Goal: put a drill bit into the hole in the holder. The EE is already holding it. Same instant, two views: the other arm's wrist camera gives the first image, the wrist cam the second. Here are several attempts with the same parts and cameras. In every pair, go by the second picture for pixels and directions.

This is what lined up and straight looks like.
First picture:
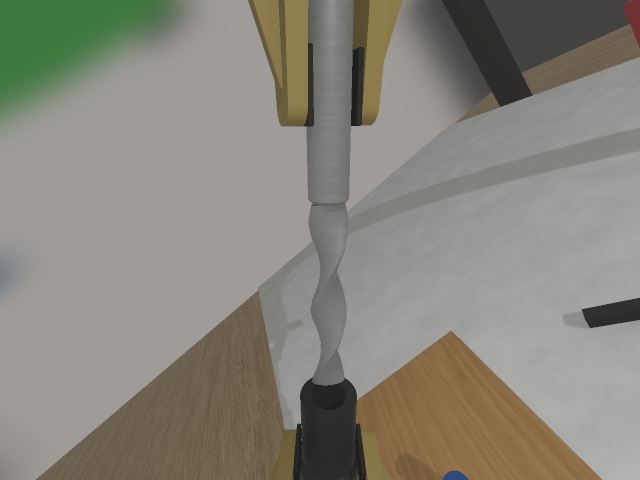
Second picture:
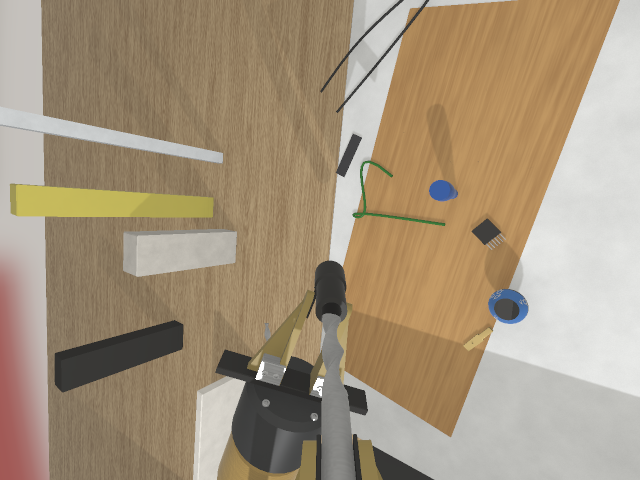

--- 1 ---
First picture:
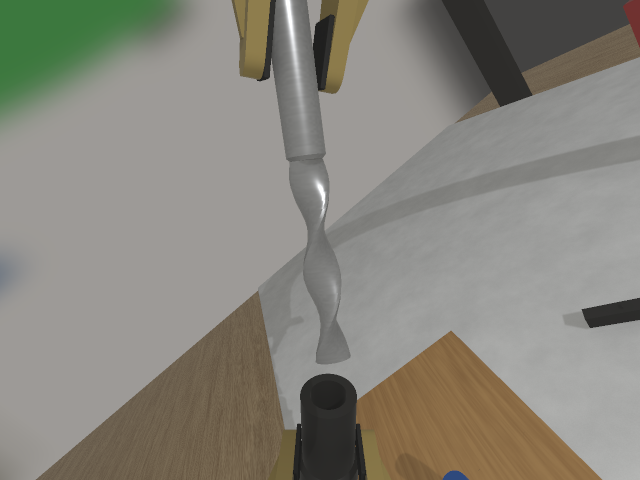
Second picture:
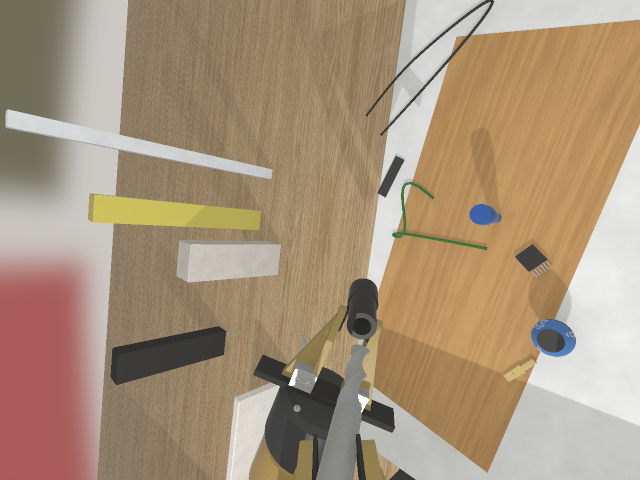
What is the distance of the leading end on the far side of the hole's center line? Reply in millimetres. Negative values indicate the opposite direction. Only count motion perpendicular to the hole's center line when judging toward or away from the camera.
4.1
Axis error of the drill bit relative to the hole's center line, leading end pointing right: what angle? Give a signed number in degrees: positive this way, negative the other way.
4
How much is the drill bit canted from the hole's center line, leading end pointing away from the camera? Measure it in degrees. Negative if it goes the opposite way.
11
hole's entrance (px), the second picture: (361, 326)

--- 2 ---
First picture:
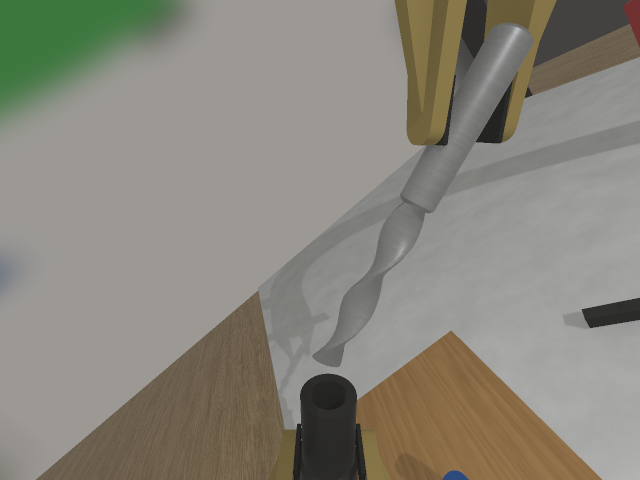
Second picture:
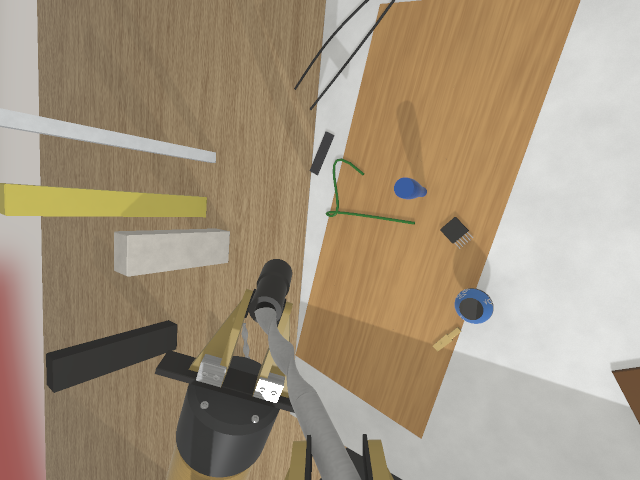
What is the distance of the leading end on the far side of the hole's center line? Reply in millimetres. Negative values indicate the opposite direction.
-5.7
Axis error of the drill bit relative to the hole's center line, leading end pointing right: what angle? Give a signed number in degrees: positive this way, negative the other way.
-26
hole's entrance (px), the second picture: (265, 310)

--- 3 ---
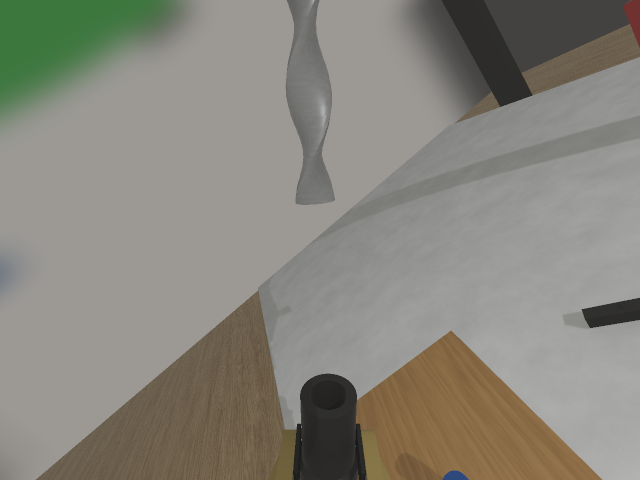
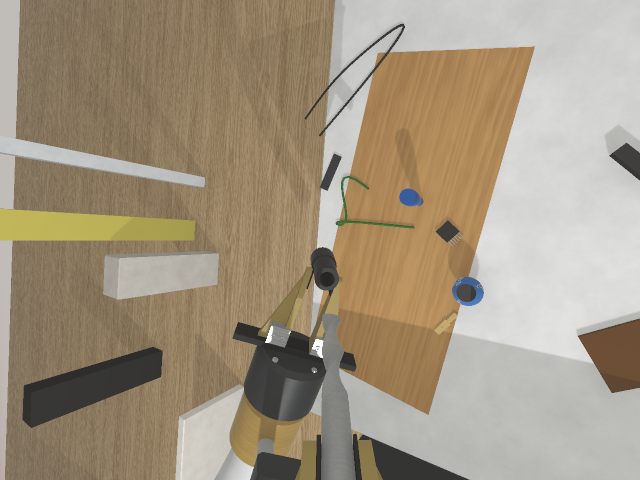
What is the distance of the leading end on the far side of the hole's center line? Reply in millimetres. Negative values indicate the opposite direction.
-3.7
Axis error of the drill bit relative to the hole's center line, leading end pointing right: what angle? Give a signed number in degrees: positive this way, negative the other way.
5
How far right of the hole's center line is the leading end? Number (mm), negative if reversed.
-2.0
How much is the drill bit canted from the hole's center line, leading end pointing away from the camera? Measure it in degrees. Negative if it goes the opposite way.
-4
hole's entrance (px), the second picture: (326, 279)

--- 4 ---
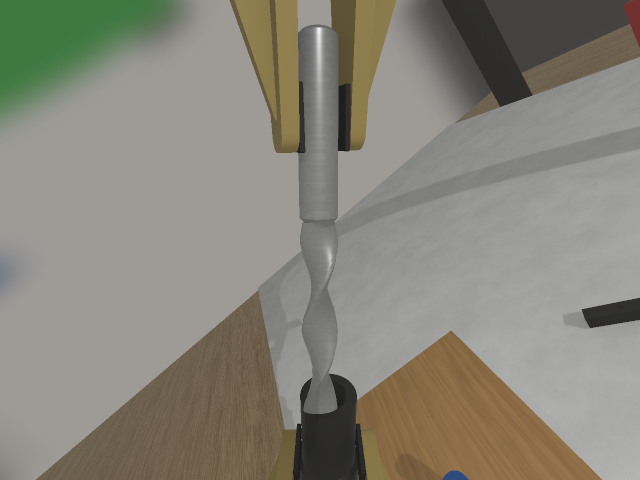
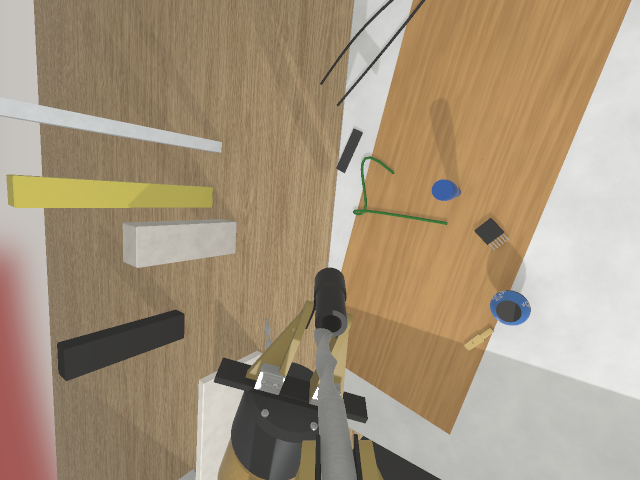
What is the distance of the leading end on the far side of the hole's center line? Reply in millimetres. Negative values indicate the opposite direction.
5.1
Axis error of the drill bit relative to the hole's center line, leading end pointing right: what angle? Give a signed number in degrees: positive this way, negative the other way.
-3
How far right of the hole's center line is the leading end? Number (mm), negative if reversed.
-4.8
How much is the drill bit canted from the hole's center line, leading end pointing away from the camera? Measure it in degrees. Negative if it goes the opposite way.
9
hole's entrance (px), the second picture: (331, 324)
